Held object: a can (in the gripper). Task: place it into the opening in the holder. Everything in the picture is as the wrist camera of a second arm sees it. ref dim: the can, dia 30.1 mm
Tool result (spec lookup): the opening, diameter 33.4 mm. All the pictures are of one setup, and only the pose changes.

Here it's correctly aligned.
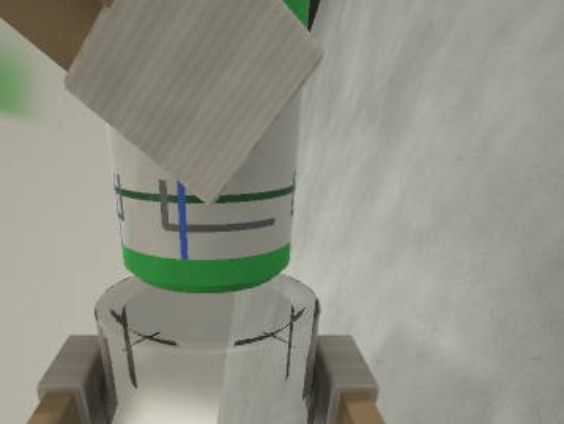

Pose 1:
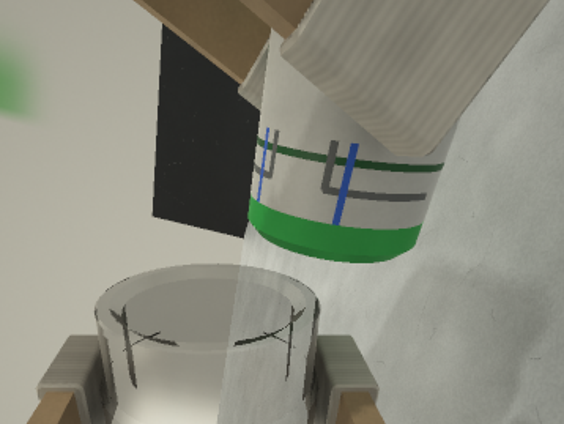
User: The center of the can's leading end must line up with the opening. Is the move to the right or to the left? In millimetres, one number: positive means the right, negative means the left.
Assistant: -21.9

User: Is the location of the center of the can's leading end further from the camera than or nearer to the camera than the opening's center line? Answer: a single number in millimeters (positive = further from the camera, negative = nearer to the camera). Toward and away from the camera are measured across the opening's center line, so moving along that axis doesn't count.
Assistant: 4.7

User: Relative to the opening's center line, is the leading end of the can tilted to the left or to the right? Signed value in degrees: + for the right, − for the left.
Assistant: -6

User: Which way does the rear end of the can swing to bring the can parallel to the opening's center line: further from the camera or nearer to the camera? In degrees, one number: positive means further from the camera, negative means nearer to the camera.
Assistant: 3
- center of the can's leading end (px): (327, 236)

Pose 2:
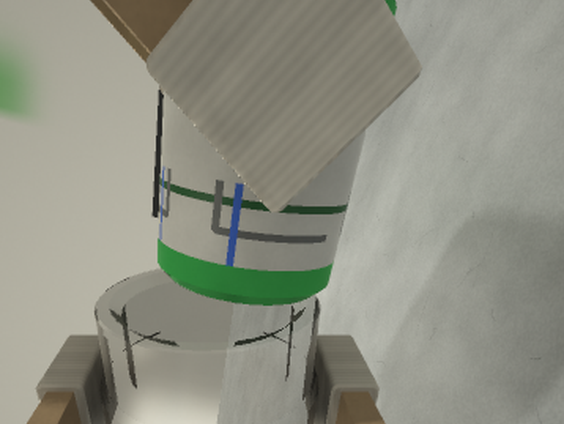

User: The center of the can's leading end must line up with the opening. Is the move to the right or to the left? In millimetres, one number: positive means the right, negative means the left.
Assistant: -6.2

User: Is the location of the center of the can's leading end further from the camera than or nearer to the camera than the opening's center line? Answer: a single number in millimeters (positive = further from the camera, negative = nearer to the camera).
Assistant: -3.9

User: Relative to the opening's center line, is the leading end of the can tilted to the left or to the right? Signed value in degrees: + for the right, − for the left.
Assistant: -7

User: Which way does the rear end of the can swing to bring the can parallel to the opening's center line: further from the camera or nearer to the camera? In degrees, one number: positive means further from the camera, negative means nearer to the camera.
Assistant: -1
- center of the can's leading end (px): (241, 276)

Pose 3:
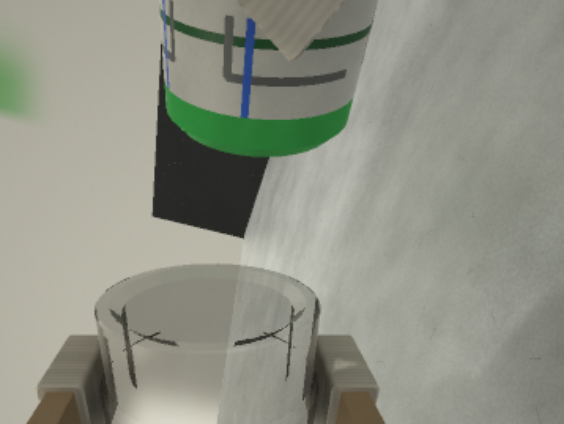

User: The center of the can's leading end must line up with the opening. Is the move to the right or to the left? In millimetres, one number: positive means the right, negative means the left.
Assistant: -8.5

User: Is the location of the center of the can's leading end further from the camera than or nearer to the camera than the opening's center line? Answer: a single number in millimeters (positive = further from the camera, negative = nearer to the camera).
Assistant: 6.3

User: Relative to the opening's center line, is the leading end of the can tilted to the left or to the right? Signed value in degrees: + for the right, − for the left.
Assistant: -3

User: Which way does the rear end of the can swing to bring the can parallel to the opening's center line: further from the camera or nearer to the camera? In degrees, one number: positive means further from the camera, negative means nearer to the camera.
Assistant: 21
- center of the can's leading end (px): (255, 120)

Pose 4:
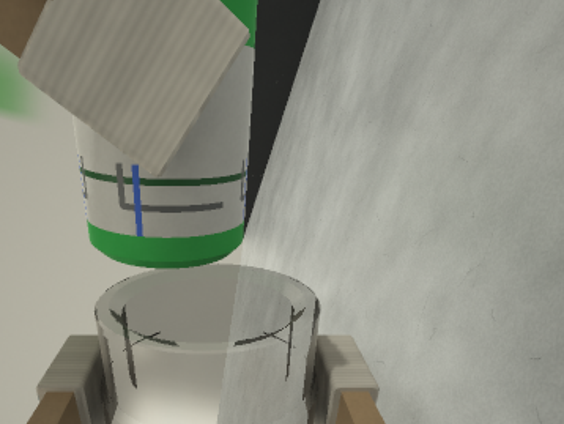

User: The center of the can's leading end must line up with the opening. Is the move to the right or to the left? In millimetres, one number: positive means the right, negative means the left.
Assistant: 7.4

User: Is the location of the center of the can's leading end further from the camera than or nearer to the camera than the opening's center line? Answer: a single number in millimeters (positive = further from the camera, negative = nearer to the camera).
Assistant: 9.6

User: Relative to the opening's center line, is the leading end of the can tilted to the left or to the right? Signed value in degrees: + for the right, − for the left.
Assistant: -2

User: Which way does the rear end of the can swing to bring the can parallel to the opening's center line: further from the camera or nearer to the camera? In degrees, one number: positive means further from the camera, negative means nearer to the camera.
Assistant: 2
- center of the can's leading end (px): (168, 245)

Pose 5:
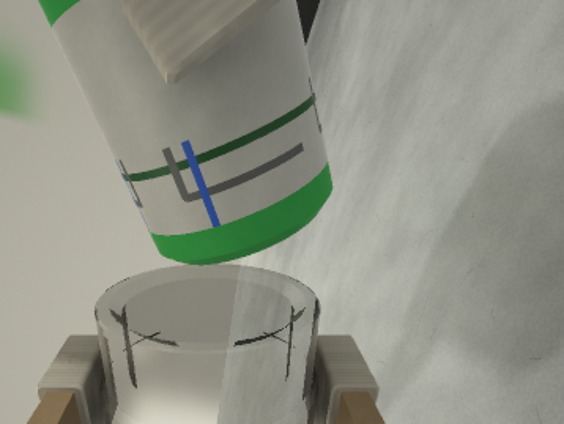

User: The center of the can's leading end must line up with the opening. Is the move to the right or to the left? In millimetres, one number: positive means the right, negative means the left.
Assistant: -6.6

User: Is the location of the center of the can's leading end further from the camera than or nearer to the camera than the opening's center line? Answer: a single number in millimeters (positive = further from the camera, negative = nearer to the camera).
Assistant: -3.7

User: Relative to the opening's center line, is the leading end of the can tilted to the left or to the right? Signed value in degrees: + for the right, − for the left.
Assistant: 20

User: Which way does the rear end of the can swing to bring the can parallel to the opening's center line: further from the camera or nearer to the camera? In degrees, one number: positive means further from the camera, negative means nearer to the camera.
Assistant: 7
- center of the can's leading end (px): (244, 224)

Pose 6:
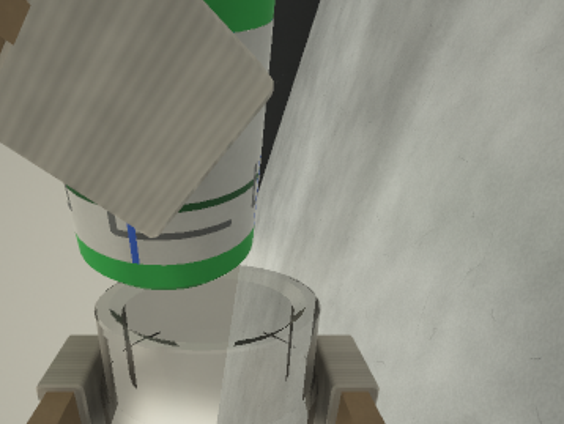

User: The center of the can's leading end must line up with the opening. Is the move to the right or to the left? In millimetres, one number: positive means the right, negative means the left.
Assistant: 7.0

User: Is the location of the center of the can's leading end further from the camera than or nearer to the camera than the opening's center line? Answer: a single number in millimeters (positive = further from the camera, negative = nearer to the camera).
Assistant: -0.5

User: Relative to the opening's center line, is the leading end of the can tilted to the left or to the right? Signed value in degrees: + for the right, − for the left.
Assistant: 0

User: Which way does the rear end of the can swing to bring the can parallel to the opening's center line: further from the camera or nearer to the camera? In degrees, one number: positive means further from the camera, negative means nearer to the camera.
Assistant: 17
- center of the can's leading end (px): (167, 245)

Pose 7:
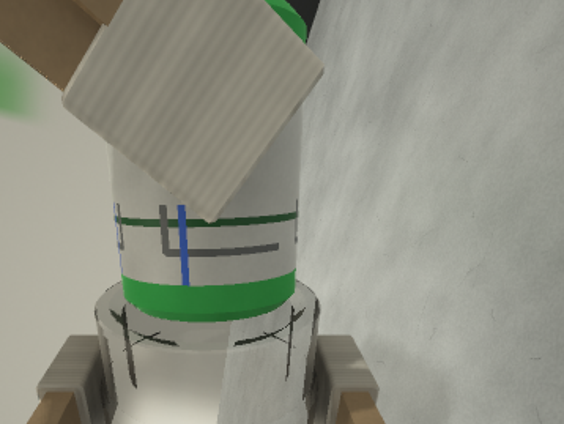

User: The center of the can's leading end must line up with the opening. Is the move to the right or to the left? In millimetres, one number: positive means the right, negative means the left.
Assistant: -0.4

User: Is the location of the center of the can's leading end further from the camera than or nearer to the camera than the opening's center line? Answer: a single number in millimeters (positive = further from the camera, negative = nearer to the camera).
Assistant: -5.4

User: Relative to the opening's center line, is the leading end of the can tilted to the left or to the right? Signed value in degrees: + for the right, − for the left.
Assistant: 1

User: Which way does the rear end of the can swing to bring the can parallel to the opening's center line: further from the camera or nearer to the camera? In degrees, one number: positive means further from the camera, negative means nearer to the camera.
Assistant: -7
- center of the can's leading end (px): (210, 299)
